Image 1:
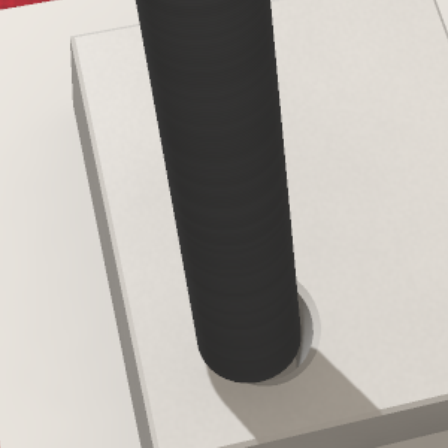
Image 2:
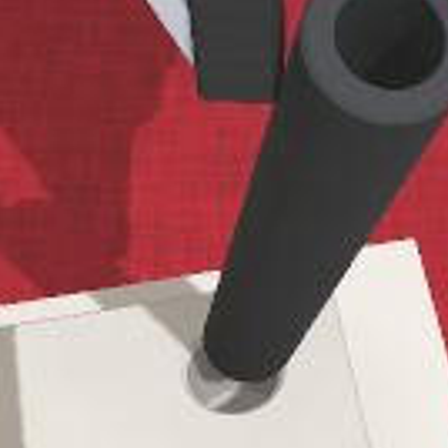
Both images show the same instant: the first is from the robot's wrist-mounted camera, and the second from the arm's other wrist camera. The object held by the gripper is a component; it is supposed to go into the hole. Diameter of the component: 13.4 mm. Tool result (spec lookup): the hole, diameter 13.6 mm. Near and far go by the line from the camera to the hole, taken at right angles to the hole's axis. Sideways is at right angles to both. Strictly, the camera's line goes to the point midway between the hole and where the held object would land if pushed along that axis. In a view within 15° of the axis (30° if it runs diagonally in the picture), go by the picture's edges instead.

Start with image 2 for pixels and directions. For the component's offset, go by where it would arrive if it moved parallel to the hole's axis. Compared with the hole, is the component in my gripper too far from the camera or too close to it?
It's too far from the camera.
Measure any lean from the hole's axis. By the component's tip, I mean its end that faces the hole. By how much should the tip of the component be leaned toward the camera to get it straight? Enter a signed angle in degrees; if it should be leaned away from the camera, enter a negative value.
19°
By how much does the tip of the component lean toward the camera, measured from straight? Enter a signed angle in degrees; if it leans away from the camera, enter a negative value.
-19°
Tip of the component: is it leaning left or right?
Left.
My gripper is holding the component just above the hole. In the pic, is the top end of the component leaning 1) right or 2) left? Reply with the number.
1
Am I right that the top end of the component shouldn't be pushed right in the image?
Yes
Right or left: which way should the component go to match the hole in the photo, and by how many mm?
Left, 2.6 mm
